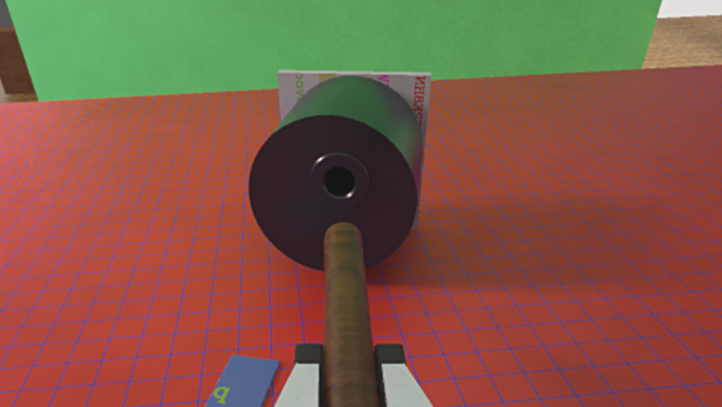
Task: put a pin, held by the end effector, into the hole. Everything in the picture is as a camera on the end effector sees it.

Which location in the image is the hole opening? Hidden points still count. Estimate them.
(339, 182)
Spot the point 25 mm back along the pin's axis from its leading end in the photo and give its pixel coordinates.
(345, 281)
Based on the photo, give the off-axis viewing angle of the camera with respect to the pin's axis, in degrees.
30
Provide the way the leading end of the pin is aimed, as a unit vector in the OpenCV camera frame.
[0.01, -0.58, 0.81]
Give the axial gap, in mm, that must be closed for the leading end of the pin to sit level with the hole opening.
43 mm
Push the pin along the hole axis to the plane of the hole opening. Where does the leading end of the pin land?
(360, 184)
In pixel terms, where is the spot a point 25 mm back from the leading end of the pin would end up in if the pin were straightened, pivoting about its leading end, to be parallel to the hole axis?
(329, 281)
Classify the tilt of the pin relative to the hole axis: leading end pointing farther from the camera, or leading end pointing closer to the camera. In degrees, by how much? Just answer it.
3° farther
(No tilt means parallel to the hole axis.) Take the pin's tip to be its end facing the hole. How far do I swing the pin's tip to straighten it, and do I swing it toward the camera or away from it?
3°, toward the camera
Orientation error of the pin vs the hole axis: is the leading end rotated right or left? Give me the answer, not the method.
Left
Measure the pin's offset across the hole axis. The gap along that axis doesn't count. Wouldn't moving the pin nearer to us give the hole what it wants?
No
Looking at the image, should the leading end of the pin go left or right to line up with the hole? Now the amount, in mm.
8 mm left
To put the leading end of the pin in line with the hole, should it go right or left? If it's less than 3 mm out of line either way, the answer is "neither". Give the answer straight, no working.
Left
